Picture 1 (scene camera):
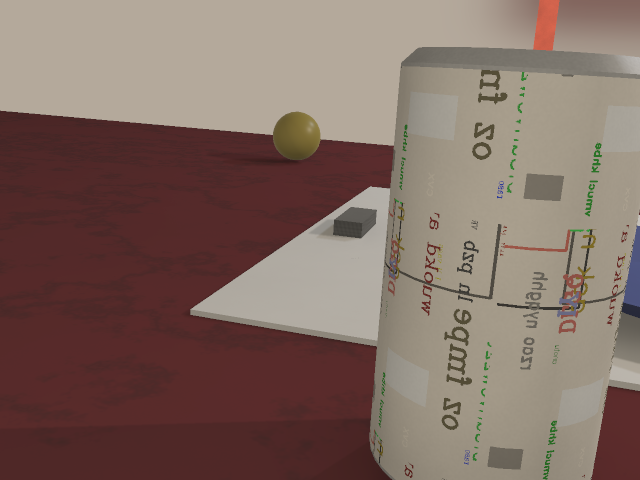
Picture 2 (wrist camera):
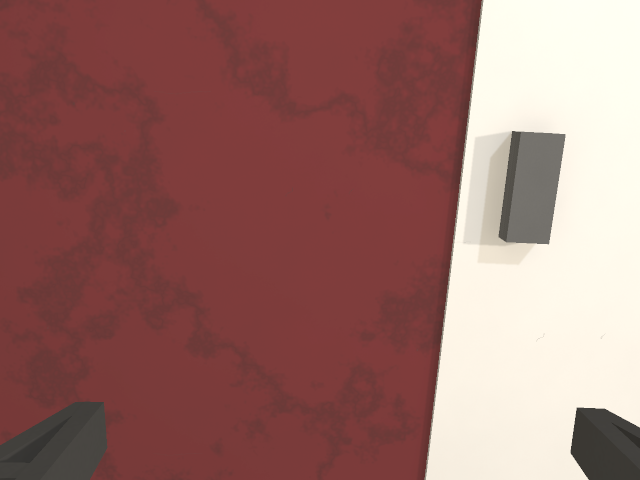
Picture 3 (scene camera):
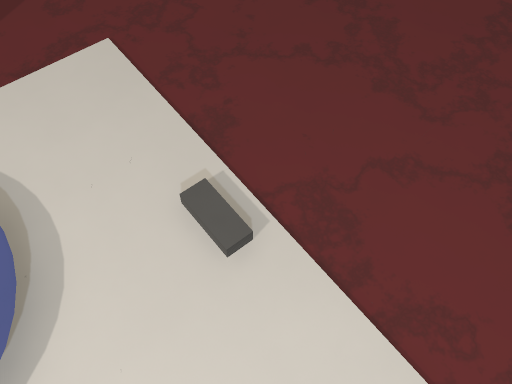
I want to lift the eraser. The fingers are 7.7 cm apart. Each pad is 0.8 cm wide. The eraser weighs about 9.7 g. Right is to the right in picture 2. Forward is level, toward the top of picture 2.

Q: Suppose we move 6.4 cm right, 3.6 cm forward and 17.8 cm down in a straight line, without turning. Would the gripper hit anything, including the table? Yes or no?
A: Yes
